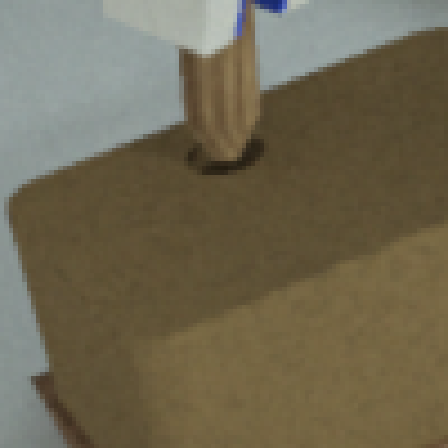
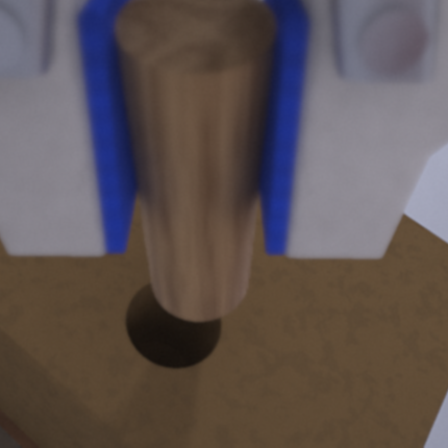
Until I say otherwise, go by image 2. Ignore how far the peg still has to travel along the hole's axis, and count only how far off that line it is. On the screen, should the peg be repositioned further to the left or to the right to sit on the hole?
It should be repositioned further to the left.
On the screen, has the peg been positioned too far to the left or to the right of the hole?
It has been positioned too far to the right.
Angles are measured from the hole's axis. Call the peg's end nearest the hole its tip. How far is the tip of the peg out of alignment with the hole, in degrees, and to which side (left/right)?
12 degrees, right
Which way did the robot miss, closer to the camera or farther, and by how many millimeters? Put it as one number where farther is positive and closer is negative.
+3.1 mm
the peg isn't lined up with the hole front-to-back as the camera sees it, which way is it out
back, away from the camera
